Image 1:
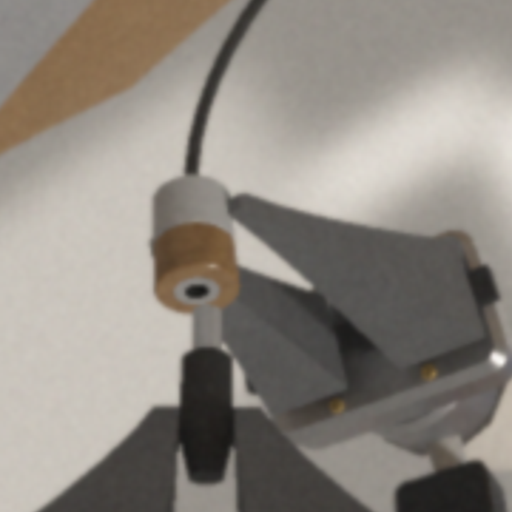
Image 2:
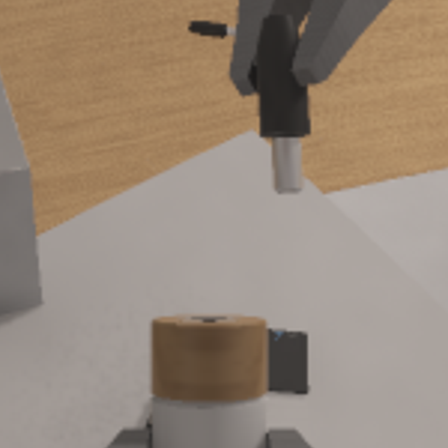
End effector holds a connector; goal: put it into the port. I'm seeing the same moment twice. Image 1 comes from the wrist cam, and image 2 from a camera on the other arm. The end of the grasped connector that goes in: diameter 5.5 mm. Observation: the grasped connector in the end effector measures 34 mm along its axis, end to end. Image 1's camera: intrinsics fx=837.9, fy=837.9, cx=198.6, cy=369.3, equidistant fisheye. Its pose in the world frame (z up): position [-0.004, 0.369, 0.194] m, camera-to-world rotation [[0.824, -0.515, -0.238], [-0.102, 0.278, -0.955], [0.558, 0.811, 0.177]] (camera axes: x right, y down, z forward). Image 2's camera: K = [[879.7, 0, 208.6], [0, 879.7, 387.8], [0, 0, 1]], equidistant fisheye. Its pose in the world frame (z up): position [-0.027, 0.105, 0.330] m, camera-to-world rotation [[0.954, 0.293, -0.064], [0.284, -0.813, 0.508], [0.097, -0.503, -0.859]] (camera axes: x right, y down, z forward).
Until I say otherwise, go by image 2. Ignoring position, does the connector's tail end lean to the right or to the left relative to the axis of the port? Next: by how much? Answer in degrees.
3 degrees left

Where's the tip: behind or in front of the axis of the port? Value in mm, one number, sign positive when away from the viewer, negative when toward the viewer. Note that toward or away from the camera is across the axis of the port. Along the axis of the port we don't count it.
19.6

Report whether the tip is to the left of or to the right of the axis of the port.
right

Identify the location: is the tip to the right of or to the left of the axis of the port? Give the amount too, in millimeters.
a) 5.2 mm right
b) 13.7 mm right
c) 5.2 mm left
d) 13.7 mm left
b
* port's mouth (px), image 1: x=196, y=291
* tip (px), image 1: x=207, y=309
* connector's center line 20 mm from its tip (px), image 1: x=206, y=405
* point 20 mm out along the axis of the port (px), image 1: x=201, y=368
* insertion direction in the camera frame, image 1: [-0.05, -0.86, 0.51]
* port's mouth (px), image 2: x=209, y=319
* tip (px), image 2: x=288, y=193
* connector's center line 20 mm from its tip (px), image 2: x=282, y=87
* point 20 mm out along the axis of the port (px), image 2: x=209, y=196
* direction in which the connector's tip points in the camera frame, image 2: [0.05, 0.99, 0.13]
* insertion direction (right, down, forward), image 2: [0.00, 0.99, 0.16]
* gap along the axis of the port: 21.7 mm
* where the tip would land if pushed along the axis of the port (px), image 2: x=288, y=310
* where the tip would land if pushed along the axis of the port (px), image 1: x=200, y=220
